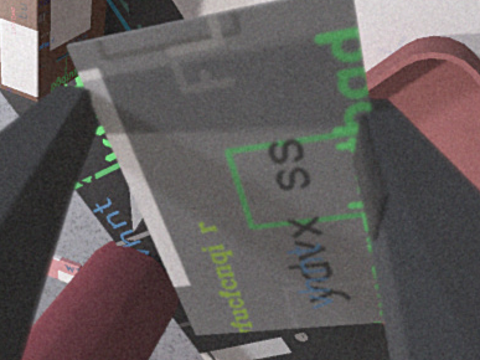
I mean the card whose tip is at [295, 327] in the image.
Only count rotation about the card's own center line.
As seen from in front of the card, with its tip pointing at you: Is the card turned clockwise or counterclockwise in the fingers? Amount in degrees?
Counterclockwise, 6 degrees
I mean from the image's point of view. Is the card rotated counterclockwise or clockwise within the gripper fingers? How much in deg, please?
Clockwise, 6 degrees
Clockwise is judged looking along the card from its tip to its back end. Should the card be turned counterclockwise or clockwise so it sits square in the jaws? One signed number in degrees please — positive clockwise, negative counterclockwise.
+6
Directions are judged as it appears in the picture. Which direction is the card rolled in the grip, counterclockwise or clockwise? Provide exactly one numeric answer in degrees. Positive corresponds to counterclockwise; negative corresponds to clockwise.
-6
